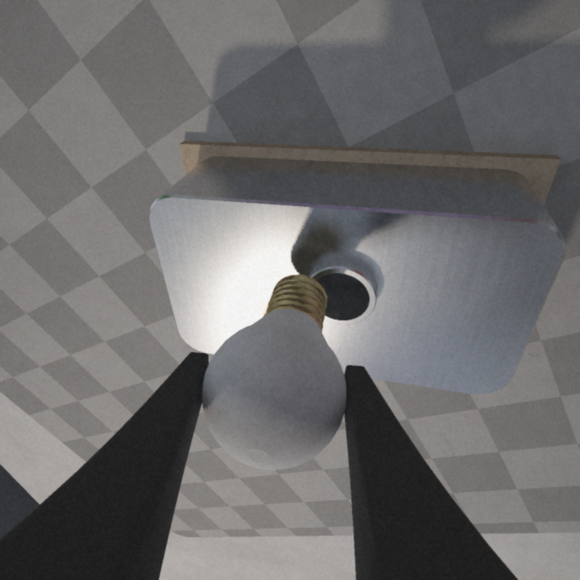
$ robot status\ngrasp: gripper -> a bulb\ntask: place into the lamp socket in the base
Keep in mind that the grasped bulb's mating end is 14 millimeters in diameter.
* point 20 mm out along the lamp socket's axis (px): [326, 353]
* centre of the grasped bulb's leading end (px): [299, 296]
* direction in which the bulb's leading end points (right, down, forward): [0.18, -0.58, 0.79]
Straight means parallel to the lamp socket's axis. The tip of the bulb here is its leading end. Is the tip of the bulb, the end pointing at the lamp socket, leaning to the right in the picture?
No
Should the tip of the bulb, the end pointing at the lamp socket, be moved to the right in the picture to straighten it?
Yes
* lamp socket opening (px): [339, 297]
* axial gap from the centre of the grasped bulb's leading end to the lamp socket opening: 3.2 mm
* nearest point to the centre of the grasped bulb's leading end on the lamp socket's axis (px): [337, 305]
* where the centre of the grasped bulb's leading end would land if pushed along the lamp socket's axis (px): [302, 288]
